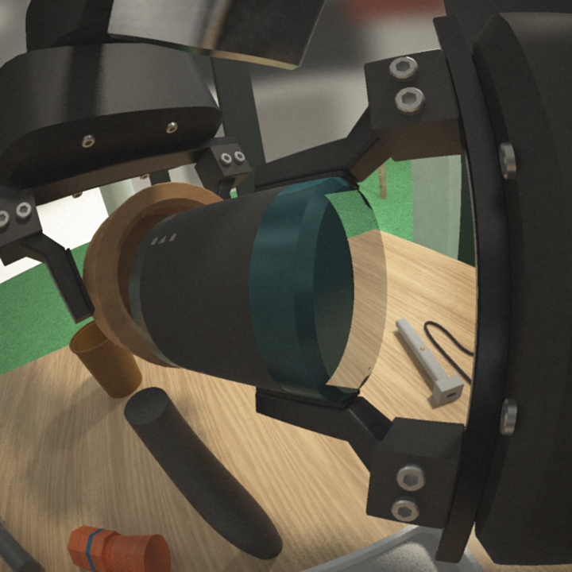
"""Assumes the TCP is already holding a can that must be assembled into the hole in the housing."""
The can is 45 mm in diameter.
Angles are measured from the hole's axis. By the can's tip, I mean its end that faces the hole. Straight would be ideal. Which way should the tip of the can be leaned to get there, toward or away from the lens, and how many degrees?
Away from the lens, 10°
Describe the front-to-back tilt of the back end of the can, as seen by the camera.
Leaning away from the camera
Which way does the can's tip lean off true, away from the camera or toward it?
Toward
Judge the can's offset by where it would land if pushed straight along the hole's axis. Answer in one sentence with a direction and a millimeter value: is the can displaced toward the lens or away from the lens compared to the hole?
It is displaced 5.2 mm toward the lens.
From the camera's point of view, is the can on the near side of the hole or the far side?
The near side.
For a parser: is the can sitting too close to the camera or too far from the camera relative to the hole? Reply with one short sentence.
It is too close to the camera.
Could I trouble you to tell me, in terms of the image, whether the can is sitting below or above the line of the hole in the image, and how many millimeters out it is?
Below, 5.2 mm
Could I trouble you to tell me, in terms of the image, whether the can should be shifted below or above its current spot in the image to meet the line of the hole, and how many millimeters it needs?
Above, 5.2 mm
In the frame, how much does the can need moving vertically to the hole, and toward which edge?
5.2 mm, toward the top edge
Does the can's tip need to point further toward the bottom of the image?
Yes
